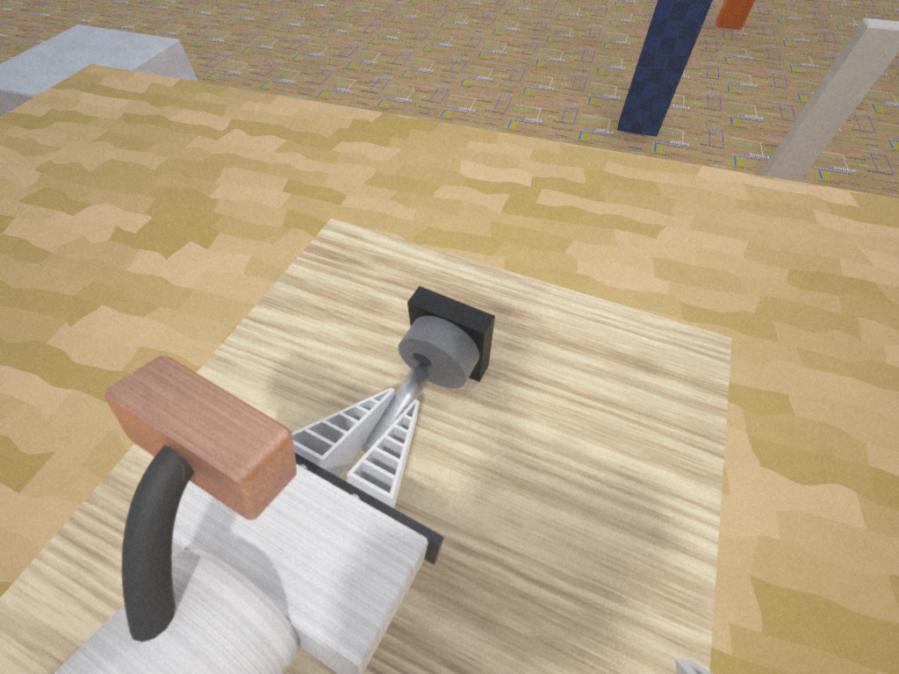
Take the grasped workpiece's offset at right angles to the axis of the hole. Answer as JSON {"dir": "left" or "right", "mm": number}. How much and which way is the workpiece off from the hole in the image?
{"dir": "right", "mm": 3.7}
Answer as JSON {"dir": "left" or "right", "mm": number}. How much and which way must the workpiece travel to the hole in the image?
{"dir": "left", "mm": 3.7}
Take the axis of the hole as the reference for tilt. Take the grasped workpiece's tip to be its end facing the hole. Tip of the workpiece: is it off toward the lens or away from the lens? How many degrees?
Away from the lens, 8°
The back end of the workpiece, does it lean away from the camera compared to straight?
No
